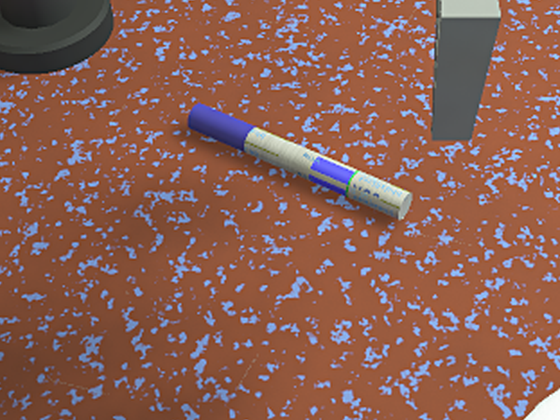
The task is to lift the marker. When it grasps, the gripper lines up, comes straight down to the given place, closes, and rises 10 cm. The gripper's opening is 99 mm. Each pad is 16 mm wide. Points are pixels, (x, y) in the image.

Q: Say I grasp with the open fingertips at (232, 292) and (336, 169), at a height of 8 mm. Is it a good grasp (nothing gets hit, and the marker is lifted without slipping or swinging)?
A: No.
